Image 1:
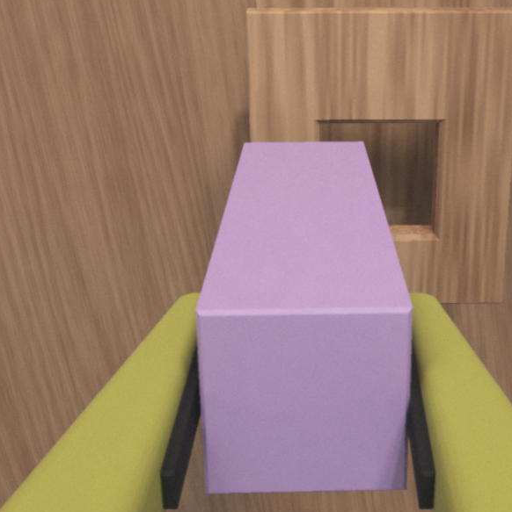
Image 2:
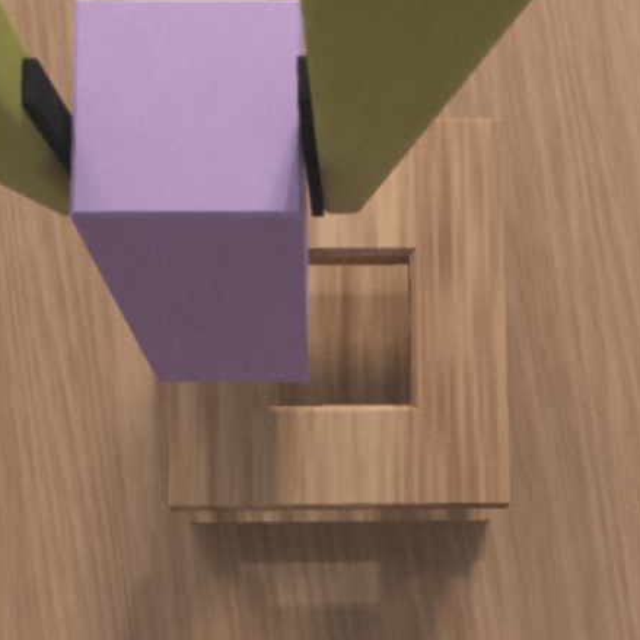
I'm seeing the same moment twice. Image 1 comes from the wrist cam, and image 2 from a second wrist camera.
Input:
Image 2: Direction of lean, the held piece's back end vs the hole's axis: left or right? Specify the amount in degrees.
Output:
1° right

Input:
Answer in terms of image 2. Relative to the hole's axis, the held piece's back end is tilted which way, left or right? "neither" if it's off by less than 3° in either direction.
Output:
neither

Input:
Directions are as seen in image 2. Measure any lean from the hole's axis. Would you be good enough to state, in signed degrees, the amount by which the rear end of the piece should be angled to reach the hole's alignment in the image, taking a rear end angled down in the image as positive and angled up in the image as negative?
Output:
+2°

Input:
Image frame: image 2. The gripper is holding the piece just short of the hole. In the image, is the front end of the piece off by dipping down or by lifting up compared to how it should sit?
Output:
down

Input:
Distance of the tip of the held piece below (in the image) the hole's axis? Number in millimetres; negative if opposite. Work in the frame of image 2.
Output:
0

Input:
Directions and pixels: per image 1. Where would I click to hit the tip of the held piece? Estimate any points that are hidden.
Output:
(304, 197)

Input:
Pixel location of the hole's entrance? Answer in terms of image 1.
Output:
(378, 181)

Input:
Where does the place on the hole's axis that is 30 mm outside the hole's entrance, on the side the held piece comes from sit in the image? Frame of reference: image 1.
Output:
(389, 230)

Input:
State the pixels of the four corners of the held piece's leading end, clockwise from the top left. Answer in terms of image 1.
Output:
(247, 144), (360, 143), (359, 249), (250, 250)

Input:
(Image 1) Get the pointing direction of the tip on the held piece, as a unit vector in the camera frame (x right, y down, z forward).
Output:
[-0.03, -0.29, 0.96]

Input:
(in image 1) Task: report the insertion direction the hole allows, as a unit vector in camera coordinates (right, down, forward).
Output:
[-0.02, -0.32, 0.95]

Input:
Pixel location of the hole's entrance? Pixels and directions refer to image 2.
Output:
(334, 329)

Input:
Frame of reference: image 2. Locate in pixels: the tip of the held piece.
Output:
(234, 309)

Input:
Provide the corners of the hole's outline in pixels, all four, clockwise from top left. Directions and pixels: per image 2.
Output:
(258, 254), (410, 253), (412, 404), (258, 405)

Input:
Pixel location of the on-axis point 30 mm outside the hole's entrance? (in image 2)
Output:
(333, 285)

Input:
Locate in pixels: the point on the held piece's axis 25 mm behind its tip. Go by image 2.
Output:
(223, 264)

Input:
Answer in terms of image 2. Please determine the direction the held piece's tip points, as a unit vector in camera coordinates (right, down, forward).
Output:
[-0.03, 0.15, 0.99]

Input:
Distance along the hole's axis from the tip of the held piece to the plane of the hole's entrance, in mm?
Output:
12 mm

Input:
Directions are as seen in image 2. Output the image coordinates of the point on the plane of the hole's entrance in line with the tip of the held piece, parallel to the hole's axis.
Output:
(239, 326)

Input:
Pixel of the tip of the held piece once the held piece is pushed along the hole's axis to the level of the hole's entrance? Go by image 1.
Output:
(305, 179)

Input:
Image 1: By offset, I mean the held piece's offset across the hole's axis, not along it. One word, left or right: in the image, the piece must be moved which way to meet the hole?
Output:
right

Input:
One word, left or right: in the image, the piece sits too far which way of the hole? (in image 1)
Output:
left
